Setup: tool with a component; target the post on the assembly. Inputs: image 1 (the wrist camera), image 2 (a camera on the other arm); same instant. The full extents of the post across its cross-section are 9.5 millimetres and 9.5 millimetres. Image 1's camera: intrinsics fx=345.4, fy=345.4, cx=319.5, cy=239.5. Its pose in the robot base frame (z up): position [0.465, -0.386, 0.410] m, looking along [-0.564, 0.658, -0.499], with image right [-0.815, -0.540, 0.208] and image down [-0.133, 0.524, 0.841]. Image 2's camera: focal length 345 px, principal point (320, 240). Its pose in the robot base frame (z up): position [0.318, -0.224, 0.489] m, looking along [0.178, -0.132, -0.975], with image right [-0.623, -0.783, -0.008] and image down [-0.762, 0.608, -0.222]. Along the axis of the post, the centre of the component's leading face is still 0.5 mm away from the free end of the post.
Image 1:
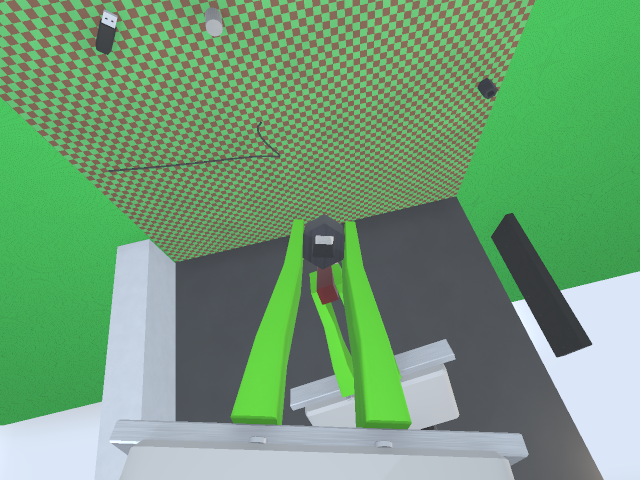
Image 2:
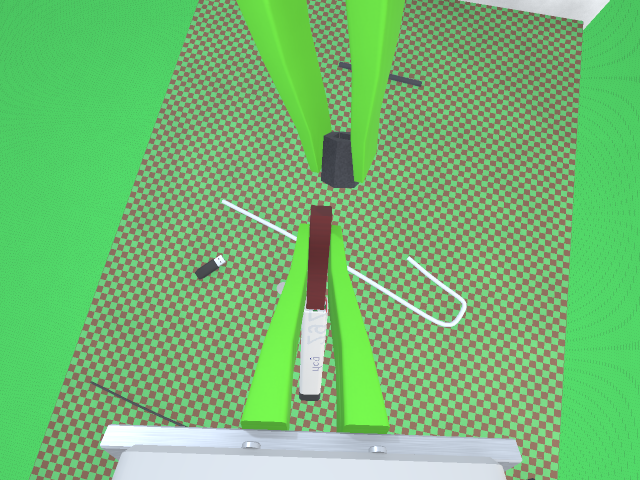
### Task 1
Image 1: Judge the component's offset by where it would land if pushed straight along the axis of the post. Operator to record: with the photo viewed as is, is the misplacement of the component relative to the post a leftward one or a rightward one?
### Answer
Leftward
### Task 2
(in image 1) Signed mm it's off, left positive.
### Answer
0.9 mm
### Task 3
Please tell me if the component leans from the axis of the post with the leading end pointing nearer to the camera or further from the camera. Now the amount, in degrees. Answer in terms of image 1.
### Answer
Further, 2°
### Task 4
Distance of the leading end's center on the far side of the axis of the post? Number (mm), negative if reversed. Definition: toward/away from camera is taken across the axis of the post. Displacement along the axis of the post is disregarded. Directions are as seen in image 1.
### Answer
-33.4
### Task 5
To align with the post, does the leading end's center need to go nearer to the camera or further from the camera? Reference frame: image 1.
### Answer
Further
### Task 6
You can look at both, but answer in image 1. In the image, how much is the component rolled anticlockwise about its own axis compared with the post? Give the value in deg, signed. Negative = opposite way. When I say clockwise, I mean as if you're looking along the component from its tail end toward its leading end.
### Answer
-24
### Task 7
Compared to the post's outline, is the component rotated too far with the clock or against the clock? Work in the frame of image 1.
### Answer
with
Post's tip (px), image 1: (327, 294)
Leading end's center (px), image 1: (323, 234)
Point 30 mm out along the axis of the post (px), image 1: (328, 324)
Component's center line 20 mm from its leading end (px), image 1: (323, 245)
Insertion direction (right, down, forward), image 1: [0.00, -0.29, 0.96]
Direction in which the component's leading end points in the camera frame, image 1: [0.02, -0.25, 0.97]
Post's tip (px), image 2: (321, 210)
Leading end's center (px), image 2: (341, 181)
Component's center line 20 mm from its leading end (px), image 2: (344, 142)
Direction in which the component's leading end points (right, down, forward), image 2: [-0.06, 0.86, 0.51]
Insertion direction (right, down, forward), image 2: [-0.05, 0.84, 0.55]
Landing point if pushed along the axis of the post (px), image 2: (340, 182)
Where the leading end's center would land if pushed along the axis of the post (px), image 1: (323, 234)
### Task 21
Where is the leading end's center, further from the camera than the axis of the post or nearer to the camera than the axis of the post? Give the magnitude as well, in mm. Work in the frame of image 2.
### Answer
Further, 32.4 mm
